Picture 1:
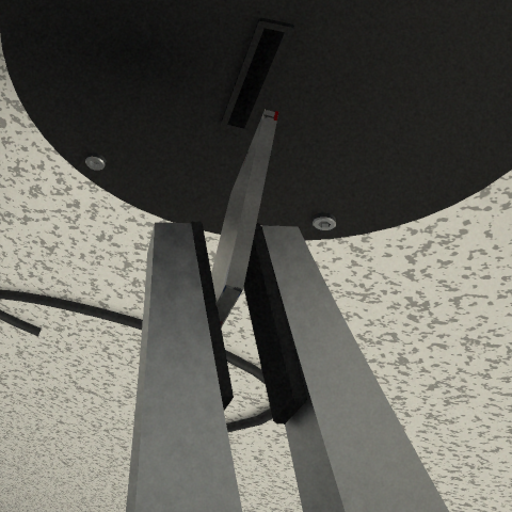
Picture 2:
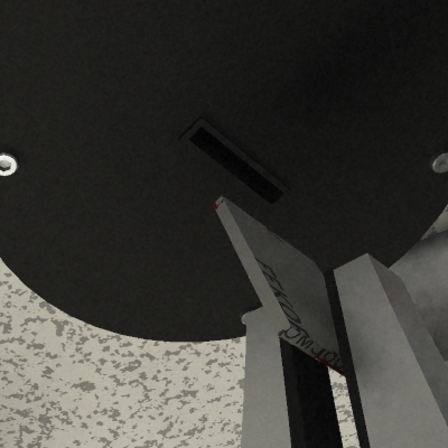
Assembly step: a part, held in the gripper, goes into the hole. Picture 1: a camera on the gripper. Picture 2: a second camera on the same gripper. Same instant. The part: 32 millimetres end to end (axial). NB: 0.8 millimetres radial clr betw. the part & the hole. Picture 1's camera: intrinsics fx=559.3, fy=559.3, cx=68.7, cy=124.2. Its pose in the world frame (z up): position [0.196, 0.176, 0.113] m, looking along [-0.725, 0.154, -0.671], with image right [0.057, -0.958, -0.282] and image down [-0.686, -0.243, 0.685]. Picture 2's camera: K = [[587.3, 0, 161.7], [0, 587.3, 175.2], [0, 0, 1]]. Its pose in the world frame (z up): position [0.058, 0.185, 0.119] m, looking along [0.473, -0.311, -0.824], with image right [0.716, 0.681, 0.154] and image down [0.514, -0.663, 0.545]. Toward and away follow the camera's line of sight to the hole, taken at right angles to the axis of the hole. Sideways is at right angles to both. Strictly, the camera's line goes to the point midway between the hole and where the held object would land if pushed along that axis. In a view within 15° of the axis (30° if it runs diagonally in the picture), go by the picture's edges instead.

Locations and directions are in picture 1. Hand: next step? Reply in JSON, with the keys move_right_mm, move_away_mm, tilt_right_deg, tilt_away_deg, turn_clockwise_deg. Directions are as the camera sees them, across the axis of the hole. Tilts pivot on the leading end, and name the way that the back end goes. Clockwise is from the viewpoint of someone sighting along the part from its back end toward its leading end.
{"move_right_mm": -1.0, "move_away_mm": 0.0, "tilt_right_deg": 6, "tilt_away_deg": -2, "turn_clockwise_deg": 2}
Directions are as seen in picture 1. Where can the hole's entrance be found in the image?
(253, 82)
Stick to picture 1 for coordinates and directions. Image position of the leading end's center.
(252, 155)
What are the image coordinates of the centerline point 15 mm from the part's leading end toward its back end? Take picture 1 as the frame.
(236, 226)
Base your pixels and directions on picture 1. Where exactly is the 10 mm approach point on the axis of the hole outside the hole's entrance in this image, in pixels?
(250, 116)
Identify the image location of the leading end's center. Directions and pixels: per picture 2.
(265, 233)
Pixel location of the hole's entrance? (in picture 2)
(238, 167)
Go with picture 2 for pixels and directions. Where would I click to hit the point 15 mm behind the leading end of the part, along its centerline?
(297, 286)
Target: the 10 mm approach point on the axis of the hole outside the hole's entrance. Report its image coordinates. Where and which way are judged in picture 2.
(252, 196)
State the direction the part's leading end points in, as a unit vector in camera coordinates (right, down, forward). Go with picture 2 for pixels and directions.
[-0.17, -0.45, 0.88]
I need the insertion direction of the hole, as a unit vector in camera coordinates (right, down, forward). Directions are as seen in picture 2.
[-0.15, -0.54, 0.82]
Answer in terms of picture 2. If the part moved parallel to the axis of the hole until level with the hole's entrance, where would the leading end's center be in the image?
(236, 171)
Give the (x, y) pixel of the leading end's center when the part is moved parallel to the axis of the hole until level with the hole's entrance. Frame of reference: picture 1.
(258, 82)
